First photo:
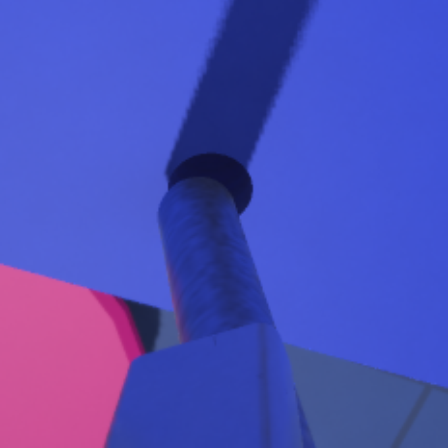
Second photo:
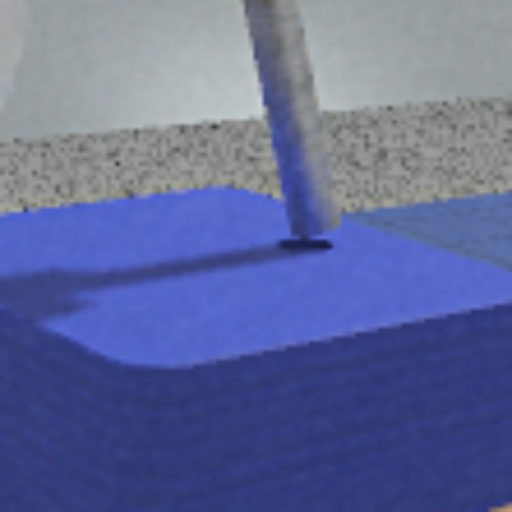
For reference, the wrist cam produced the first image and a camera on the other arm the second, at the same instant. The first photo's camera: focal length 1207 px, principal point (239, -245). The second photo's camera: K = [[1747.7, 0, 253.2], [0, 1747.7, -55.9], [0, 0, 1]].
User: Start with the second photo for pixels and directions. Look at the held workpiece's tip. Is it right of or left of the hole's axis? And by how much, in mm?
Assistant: 2 mm right
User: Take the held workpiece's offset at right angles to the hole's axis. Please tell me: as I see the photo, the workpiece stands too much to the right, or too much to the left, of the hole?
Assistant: Too much to the right
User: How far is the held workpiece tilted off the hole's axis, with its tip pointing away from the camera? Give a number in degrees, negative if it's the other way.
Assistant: +6
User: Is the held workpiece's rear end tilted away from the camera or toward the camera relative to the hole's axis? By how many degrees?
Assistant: 6° toward
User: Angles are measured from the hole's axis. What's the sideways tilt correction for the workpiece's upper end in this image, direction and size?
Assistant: Right, 12°
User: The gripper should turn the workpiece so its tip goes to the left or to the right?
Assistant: So the tip goes to the left.
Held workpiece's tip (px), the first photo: (196, 214)
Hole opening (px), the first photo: (210, 189)
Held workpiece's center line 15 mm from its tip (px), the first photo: (216, 291)
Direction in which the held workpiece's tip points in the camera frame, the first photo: [-0.15, -0.07, 0.99]
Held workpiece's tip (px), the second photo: (315, 226)
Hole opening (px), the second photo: (304, 244)
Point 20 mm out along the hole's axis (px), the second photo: (307, 111)
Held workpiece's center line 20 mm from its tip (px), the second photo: (290, 98)
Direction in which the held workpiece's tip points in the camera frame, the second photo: [0.20, 0.97, 0.17]
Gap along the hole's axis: 3 mm
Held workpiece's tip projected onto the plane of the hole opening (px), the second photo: (315, 245)
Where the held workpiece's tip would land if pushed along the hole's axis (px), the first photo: (196, 196)
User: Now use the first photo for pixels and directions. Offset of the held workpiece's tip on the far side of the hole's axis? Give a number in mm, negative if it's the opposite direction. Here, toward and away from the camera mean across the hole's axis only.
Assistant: +1
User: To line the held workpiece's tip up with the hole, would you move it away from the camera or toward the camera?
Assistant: Toward
